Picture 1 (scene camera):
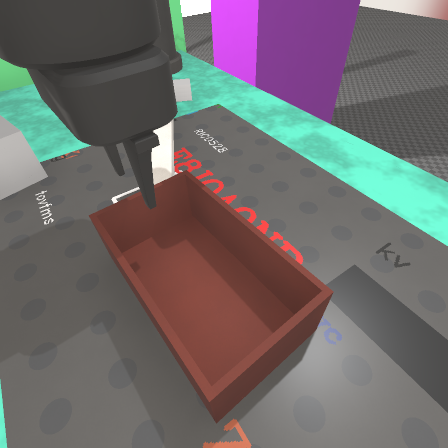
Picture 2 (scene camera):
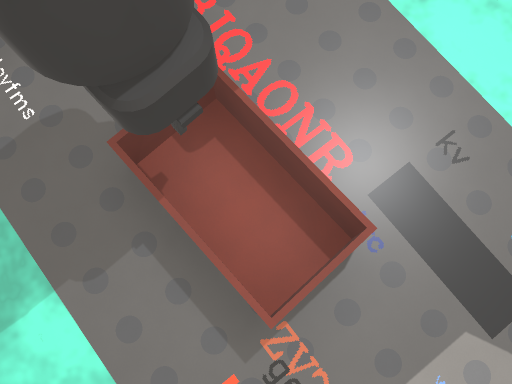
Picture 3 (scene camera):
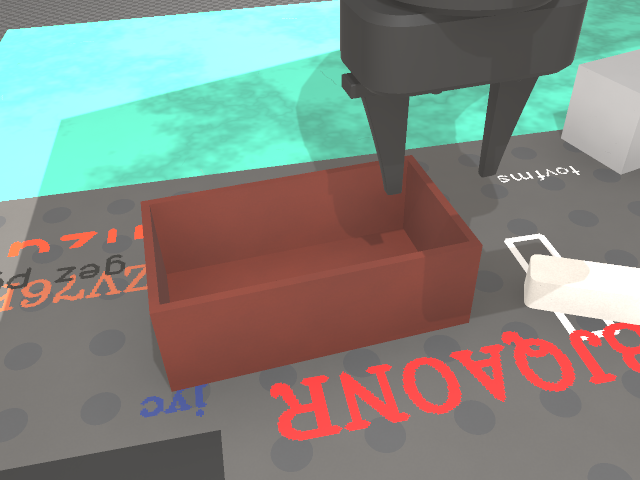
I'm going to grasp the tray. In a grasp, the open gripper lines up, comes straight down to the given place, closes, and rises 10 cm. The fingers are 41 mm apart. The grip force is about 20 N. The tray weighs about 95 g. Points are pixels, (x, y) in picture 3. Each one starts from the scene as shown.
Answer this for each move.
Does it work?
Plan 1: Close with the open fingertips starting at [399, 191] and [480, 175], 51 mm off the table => No
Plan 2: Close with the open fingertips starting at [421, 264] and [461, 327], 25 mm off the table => Yes
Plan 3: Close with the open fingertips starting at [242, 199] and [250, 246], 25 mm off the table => Yes
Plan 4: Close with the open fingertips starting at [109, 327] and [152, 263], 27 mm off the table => No
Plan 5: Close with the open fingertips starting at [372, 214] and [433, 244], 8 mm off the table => No
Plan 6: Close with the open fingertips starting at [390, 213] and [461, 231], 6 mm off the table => No
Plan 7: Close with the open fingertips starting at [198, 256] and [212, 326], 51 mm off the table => No
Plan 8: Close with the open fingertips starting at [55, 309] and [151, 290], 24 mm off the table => No
